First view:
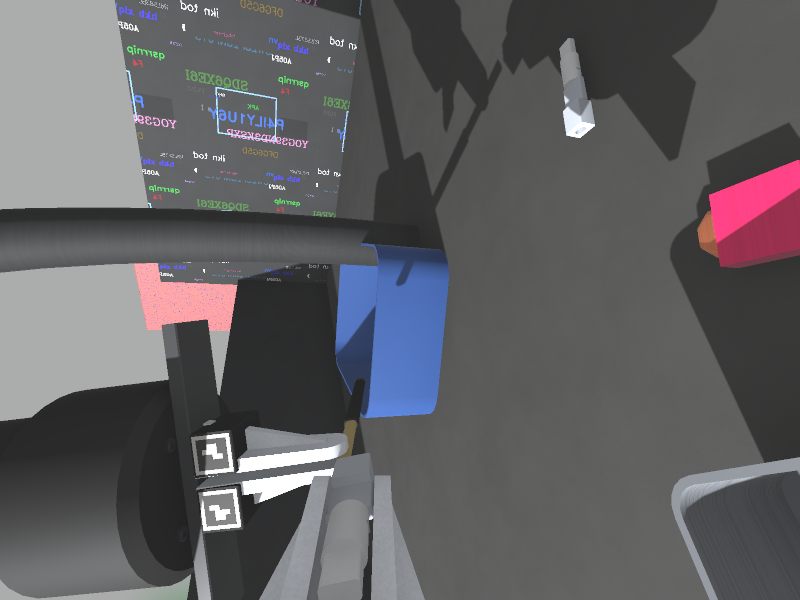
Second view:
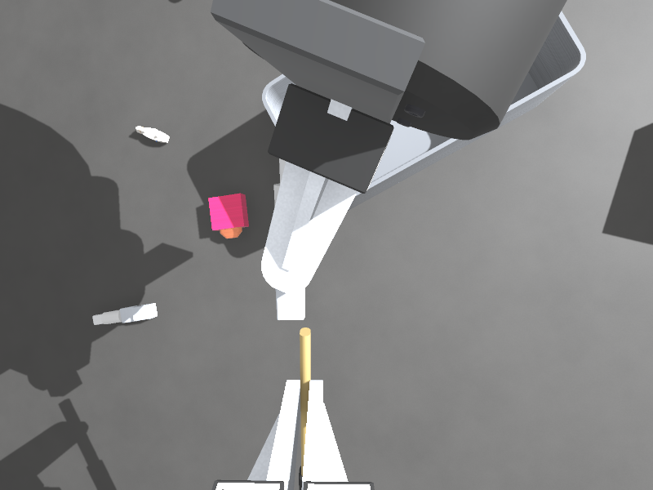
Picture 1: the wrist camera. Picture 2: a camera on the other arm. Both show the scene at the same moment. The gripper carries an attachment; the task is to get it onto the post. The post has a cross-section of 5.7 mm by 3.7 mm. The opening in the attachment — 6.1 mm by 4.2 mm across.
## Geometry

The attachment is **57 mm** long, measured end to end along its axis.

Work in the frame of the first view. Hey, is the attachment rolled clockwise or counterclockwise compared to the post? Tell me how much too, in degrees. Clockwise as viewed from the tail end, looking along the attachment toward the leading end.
2 deg counterclockwise
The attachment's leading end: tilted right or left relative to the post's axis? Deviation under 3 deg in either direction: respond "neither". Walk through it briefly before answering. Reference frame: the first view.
Leading end at (355, 469)
50 mm back along its center line: (343, 569)
If it were straight, that would be at (341, 572)
The difference has a component of 0.9 px right
At about 4.7 px/mm, that's 0.9 / 4.7 = 0.2 mm
Its tail end leans asin(0.2 / 50) = 0° that way
=> neither
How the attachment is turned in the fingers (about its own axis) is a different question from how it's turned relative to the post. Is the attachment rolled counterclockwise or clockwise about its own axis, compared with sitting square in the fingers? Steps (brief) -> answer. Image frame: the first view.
Across its leading end, its midline runs from (338, 472) to (372, 466)
Square in the fingers, that would run from (338, 469) to (372, 469)
So it's rolled about 11° counterclockwise
=> Counterclockwise
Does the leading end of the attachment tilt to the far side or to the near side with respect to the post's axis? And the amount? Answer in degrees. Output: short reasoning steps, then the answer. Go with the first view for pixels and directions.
If it were straight, the attachment would be seen about 24° from end-on
It's seen about 23° from end-on
Its tail end leans 24 - 23 = 1° to the near side, so its leading end points to the far side
=> 1 deg to the far side
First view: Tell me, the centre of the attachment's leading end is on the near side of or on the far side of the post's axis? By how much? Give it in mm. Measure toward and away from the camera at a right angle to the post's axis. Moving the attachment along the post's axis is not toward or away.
7.2 mm to the near side
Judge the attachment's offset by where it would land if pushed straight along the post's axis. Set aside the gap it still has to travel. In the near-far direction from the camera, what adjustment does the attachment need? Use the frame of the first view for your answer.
Move it farther from the camera.
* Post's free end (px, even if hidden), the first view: (338, 483)
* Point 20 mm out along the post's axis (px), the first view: (331, 514)
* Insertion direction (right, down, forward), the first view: [-0.06, 0.00, 1.00]
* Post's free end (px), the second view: (305, 331)
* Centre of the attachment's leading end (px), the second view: (291, 312)
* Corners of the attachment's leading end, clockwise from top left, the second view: (280, 305), (305, 305), (304, 320), (276, 320)
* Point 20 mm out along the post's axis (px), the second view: (304, 279)
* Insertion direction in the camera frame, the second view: [-0.01, 0.96, 0.28]
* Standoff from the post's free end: 3.7 mm
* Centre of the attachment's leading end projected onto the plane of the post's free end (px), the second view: (292, 321)
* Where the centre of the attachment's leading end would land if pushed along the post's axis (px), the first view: (356, 464)
